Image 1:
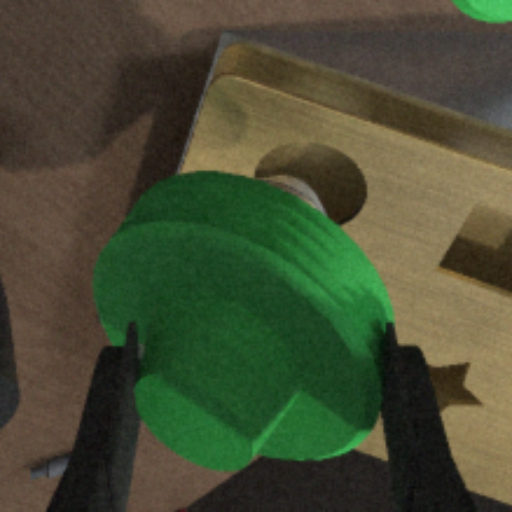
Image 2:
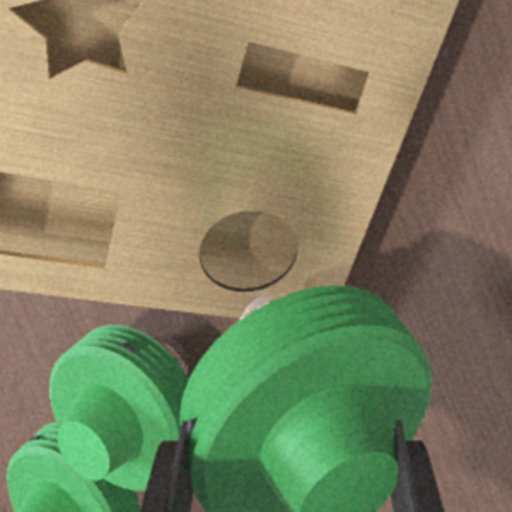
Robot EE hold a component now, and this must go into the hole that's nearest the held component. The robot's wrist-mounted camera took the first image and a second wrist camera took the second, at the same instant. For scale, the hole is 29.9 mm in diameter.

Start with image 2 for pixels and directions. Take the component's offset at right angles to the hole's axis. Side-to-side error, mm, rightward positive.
3 mm
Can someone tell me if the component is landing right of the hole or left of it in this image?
It's landing right of it.
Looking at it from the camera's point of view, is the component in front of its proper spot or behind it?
behind
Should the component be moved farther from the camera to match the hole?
No
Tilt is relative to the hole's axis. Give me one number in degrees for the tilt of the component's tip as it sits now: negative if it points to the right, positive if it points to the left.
+12°
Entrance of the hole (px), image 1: (309, 187)
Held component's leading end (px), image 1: (290, 200)
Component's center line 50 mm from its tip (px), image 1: (196, 411)
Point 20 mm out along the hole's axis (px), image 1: (302, 250)
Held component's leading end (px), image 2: (267, 314)
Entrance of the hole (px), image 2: (249, 252)
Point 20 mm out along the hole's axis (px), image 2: (254, 299)
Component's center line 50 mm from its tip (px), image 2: (346, 485)
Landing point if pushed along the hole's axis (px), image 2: (261, 277)
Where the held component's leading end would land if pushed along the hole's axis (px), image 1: (296, 155)
